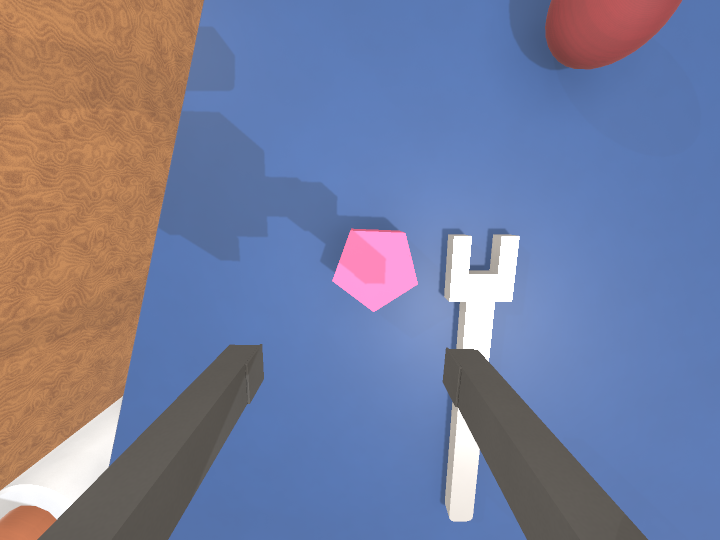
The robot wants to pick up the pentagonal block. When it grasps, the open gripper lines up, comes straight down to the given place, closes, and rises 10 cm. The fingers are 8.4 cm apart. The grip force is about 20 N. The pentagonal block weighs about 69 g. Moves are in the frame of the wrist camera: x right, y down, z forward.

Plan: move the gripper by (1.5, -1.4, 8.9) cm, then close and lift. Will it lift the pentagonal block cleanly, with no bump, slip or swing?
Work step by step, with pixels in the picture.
Open fingertips: (322, 305) and (427, 307)
Their height above the table: 1.8 cm
Way in: clear.
The fingers overlap it by 1.1 cm from their tips.
They only catch its edge, so the first finger pushes it aside.
Answer: No

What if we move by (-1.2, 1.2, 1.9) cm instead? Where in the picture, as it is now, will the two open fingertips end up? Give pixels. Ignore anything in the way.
(254, 371) and (411, 374)

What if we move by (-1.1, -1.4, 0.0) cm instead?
(238, 331) and (419, 335)

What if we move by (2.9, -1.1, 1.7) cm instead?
(330, 330) and (489, 333)

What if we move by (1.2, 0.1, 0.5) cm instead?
(291, 359) and (465, 362)

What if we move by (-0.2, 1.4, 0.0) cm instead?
(258, 390) and (438, 393)

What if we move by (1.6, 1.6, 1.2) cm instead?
(303, 385) and (467, 388)

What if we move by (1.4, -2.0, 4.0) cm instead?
(309, 307) and (446, 309)

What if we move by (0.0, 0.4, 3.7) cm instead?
(285, 347) and (424, 350)
